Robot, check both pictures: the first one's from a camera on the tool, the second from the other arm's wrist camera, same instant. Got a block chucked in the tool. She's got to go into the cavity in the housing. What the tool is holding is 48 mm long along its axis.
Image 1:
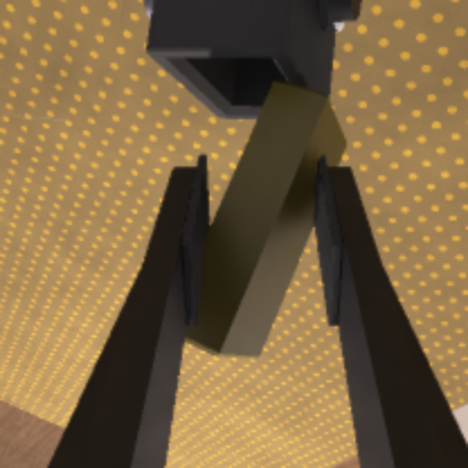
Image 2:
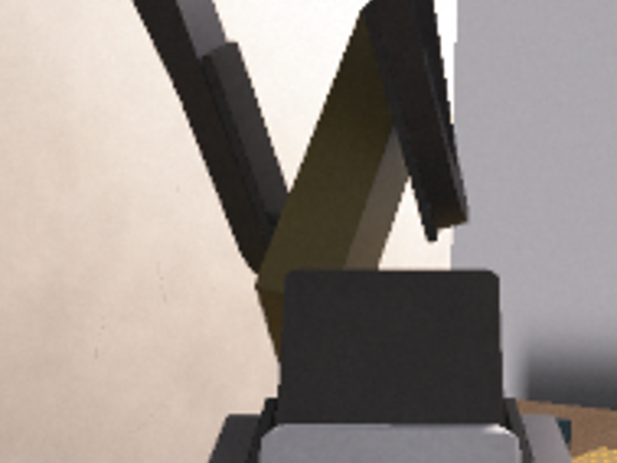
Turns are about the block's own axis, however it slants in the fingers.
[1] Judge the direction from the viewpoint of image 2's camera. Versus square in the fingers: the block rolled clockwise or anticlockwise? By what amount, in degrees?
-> Clockwise, 16 degrees

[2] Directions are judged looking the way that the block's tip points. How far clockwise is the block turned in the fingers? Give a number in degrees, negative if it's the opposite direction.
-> -16

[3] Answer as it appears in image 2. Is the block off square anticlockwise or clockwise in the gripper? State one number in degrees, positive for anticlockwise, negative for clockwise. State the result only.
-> -16
